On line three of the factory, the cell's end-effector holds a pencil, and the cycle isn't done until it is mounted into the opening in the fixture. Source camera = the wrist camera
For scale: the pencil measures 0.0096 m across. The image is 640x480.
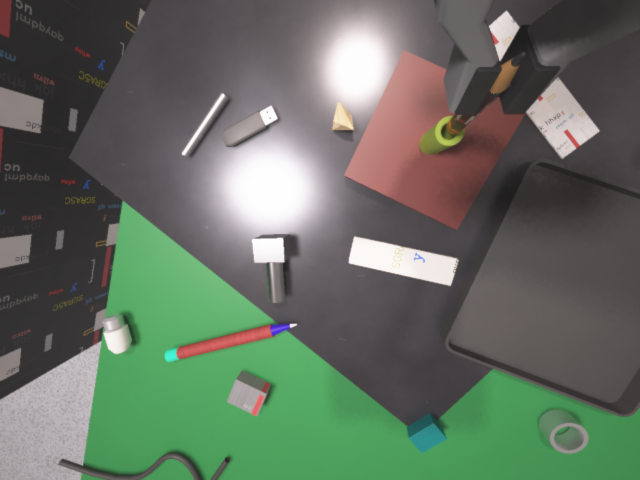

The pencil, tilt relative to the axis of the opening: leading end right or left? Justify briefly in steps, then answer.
Leading end at (454, 126)
50 mm back along its center line: (478, 100)
If it were straight, that would be at (493, 100)
The difference has a component of 14.4 px left
At about 2.43 px/mm, that's 14.4 / 2.43 = 5.9 mm
Its tail end leans asin(5.9 / 50) = 7° that way, so its leading end points right
So: Right

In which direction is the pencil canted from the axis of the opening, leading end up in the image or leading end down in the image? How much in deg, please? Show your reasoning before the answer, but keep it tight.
Leading end at (454, 126)
50 mm back along its center line: (478, 100)
If it were straight, that would be at (493, 100)
The difference has a component of 0.0 px up in the image
At about 2.44 px/mm, that's 0.0 / 2.44 = 0.0 mm
Its tail end leans asin(0.0 / 50) = 0° that way
So: 0°

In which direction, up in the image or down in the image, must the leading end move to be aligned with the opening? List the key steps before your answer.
Leading end at (454, 126), opening at (450, 130)
Gap along the axis ≈ 5.9 mm
Pushed straight in, it lands at (451, 128)
Its miss has a component of 2.3 px up in the image
Scale that way ≈ 1.67 px/mm
Offset = 2.3 / 1.67 = 1.4 mm
So: Down

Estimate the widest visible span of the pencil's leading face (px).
14

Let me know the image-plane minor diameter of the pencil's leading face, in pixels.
12

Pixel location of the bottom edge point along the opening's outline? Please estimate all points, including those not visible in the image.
(449, 139)

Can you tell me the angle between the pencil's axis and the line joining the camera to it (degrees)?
15

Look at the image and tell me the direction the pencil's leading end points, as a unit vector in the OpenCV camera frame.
[0.24, -0.16, 0.96]

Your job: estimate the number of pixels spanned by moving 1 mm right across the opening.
1.7
